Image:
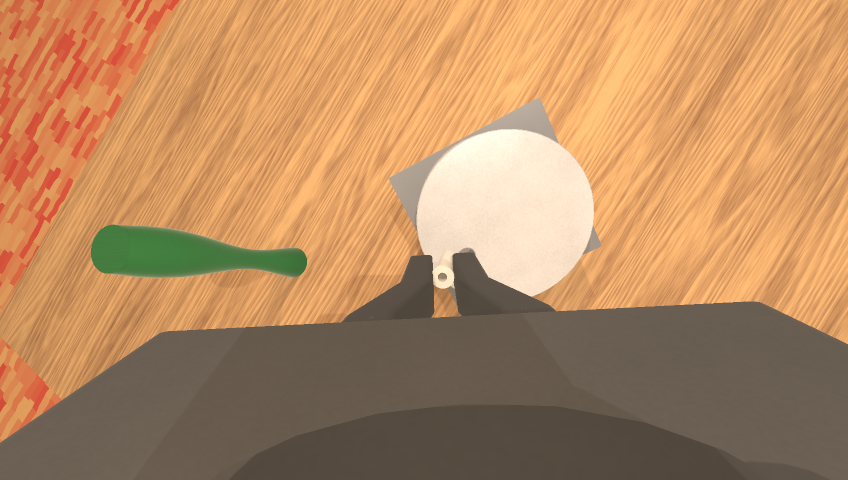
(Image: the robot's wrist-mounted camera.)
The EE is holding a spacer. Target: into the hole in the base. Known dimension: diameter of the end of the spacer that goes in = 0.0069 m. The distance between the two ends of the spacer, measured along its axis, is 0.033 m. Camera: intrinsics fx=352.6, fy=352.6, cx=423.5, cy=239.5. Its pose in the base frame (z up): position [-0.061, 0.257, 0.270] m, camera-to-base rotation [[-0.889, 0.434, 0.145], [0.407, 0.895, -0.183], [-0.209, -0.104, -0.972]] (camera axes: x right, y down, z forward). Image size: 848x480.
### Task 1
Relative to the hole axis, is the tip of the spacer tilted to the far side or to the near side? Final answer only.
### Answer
far side
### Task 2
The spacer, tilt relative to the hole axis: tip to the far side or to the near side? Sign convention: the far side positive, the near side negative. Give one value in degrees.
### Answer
+5.1
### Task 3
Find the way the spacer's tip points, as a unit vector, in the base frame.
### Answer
[-0.07, -0.29, -0.96]
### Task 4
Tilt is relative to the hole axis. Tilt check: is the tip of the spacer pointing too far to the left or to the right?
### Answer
right
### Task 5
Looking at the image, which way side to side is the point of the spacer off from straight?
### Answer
Right
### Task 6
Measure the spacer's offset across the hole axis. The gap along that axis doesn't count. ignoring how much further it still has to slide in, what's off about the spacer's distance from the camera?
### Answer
it's too close
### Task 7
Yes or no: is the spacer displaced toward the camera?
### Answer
Yes
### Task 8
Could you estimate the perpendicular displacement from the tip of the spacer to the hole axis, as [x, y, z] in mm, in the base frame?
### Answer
[-7.9, 4.0, -1.7]
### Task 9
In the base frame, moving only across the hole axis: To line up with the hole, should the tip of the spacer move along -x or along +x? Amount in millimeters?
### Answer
-x, 7.9 mm
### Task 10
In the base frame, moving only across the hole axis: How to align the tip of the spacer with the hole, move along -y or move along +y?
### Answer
+y
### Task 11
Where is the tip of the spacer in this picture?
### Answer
(449, 257)
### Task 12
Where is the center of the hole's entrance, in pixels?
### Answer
(467, 256)
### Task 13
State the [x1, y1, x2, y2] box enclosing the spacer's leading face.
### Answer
[442, 250, 456, 264]
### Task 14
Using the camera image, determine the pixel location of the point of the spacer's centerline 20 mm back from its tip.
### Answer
(445, 268)
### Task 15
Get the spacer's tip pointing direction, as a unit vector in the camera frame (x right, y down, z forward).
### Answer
[0.15, -0.19, 0.97]
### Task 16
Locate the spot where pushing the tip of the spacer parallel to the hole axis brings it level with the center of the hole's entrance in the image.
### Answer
(448, 255)
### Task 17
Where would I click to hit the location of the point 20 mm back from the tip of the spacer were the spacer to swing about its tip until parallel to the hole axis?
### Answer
(450, 271)
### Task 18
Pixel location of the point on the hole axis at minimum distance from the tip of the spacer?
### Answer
(467, 258)
